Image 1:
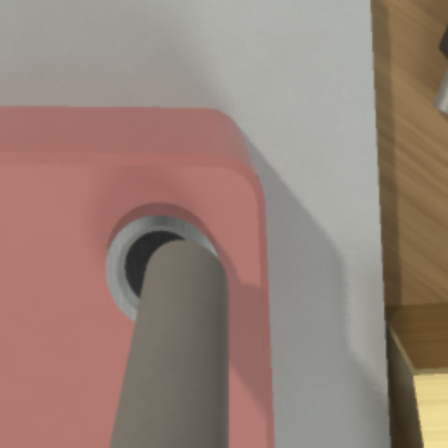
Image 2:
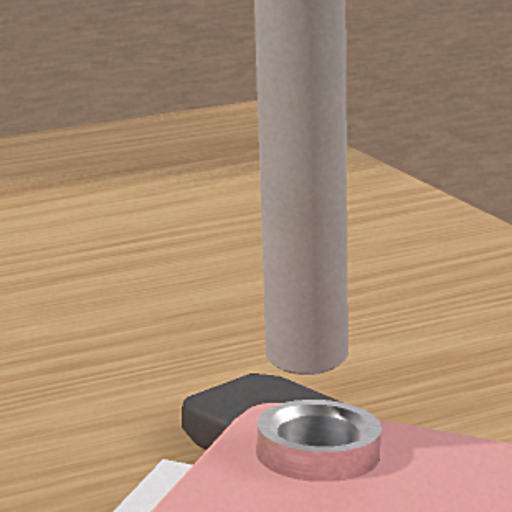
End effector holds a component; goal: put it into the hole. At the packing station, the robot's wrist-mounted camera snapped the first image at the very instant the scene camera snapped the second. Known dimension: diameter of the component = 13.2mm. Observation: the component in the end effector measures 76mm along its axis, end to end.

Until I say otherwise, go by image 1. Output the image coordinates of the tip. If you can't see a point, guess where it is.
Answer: (186, 279)
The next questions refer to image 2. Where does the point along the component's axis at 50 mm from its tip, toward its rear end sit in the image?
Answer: (300, 55)
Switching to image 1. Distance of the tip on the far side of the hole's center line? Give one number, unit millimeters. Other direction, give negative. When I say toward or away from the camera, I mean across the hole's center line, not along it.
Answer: -4
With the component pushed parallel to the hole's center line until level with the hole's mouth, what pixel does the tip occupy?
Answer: (183, 251)
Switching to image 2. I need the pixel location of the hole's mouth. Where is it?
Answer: (319, 425)
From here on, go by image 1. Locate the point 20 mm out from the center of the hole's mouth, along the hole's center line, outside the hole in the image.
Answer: (166, 340)
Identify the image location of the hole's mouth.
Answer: (163, 273)
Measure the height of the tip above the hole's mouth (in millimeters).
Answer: 10 mm
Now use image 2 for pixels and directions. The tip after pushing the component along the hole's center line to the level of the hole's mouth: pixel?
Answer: (304, 412)
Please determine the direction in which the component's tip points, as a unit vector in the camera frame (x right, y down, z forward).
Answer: [0.01, 0.84, 0.54]
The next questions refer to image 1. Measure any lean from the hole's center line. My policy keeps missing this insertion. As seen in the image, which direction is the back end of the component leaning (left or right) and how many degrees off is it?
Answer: Left, 6 degrees
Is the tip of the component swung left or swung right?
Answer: It's swung right.
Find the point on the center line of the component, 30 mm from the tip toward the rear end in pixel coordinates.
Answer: (175, 392)
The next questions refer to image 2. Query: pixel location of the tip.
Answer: (307, 358)
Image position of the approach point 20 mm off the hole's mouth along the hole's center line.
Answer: (325, 308)
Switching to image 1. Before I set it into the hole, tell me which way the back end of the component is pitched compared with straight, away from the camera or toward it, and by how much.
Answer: Toward the camera by 2°
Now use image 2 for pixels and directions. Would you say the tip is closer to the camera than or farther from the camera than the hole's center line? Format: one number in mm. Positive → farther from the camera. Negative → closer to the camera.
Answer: 5
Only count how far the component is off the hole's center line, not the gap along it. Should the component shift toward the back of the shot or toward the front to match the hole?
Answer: Toward the front
